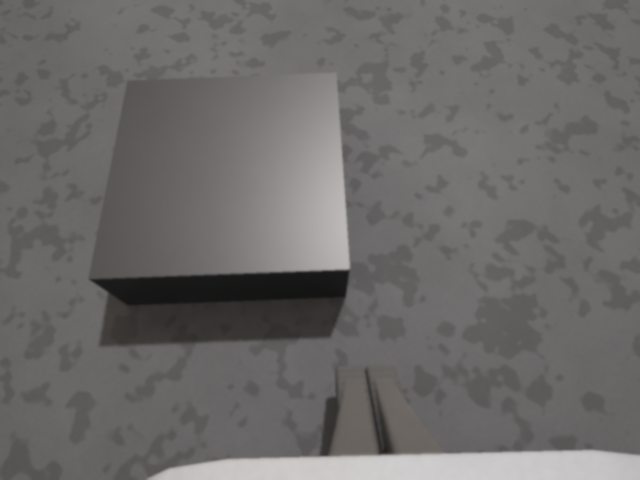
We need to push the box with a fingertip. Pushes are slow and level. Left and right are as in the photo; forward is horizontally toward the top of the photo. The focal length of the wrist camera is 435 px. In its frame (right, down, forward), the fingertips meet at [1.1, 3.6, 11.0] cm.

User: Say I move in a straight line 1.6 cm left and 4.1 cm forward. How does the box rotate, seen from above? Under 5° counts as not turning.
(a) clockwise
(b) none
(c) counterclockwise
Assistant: c

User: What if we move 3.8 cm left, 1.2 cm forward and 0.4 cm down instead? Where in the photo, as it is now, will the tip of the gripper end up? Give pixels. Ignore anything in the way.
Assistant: [224, 340]
